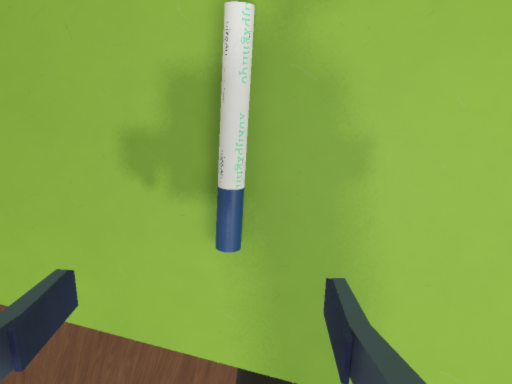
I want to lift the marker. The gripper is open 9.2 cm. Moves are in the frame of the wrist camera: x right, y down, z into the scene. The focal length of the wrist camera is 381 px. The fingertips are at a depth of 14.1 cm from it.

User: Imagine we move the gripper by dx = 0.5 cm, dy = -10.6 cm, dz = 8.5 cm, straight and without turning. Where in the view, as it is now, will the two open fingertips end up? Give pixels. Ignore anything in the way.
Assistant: [153, 74] and [307, 77]

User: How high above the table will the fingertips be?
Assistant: -0.6 cm

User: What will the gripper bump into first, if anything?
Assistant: The table

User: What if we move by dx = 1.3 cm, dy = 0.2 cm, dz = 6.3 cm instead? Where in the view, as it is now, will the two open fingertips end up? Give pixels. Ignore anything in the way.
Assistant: [156, 262] and [327, 267]

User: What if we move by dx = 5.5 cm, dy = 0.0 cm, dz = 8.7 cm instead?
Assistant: [237, 251] and [390, 255]

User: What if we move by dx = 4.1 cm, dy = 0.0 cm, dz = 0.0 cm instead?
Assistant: [187, 287] and [436, 295]
